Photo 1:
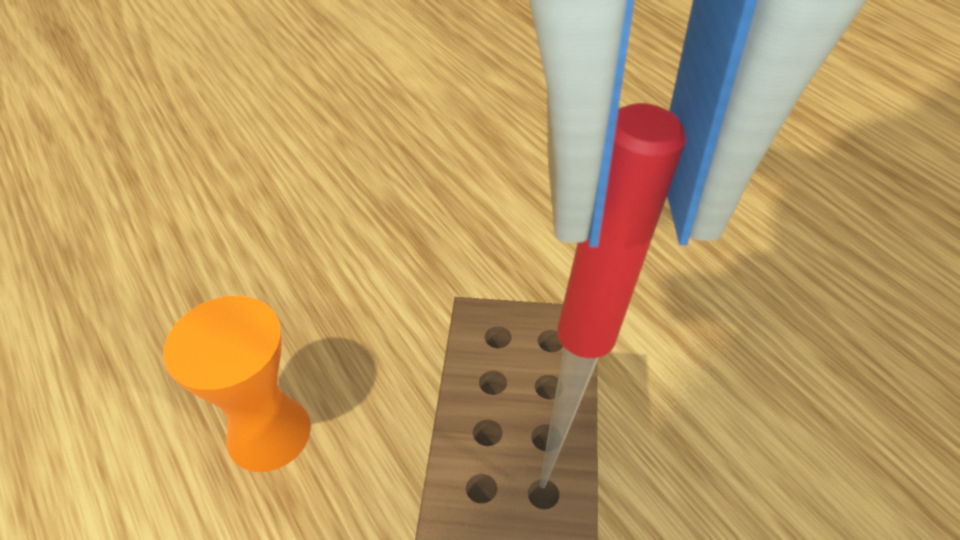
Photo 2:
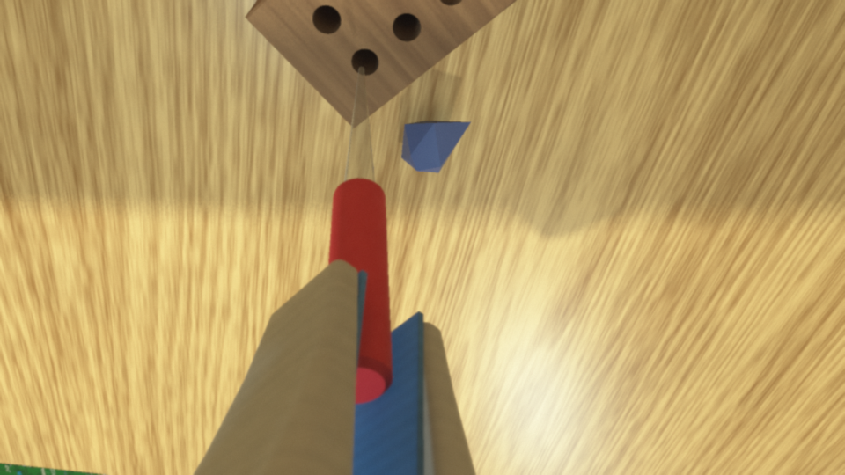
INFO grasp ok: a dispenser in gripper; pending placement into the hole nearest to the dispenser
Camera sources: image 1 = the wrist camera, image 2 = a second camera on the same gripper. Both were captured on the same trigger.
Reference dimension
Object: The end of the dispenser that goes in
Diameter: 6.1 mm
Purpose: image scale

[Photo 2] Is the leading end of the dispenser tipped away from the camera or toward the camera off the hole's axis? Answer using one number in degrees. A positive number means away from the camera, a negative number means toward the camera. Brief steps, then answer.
Leading end at (361, 68)
50 mm back along its center line: (359, 186)
If it were straight, that would be at (340, 174)
The difference has a component of 8.4 px away from the camera
At about 4.72 px/mm, that's 8.4 / 4.72 = 1.8 mm
Its rear end leans asin(1.8 / 50) = 2° that way, so its leading end points toward the camera
Answer: -2
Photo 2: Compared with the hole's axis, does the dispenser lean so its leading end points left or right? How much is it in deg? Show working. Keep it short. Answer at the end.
Leading end at (361, 68)
50 mm back along its center line: (359, 186)
If it were straight, that would be at (340, 174)
The difference has a component of 21.8 px right
At about 5.59 px/mm, that's 21.8 / 5.59 = 3.9 mm
Its rear end leans asin(3.9 / 50) = 4° that way, so its leading end points left
Answer: 4° left
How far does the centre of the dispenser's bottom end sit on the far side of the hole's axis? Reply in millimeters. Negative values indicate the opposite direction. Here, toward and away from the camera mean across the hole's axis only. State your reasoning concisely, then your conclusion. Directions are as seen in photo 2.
Photo 2: leading end at (361, 68), hole at (365, 62)
Photo 1: leading end at (542, 485), hole at (543, 494)
Let g be the gap along the axis, d the offset away from photo 2's camera, and s the offset to the right in photo 2
s ≈ -0.6 mm
In photo 2 it looks 1.7 mm out along the axis: 0.37 g + 0.93 d = 1.7
In photo 1 it looks 1.7 mm out along the axis: 0.41 g - 0.7 d + 0.58 s = 1.7
Solving: g = 4.8 mm, d = -0.1 mm
Answer: -0.1
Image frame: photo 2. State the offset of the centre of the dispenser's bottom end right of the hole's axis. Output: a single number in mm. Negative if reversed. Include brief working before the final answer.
Leading end at (361, 68), hole at (365, 62)
Gap along the axis ≈ 4.9 mm
Pushed straight in, it lands at (363, 61)
Its miss has a component of 2.2 px left
Scale that way ≈ 4.07 px/mm
Offset = 2.2 / 4.07 = 0.5 mm
Answer: -0.5
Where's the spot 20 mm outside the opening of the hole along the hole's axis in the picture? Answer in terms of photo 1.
(548, 451)
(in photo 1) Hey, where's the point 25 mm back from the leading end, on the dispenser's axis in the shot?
(559, 426)
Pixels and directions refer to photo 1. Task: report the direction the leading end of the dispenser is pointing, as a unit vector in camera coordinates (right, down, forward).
[-0.06, 0.66, 0.75]
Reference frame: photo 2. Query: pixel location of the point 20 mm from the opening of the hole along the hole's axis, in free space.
(358, 95)
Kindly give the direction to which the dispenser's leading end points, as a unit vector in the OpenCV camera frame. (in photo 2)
[-0.07, -0.63, 0.77]
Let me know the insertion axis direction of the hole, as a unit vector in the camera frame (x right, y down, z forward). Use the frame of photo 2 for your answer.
[0.00, -0.59, 0.81]
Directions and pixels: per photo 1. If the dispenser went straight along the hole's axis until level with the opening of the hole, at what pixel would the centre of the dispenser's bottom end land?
(541, 495)
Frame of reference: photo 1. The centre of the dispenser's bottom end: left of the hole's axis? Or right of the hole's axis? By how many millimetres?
0.5 mm left
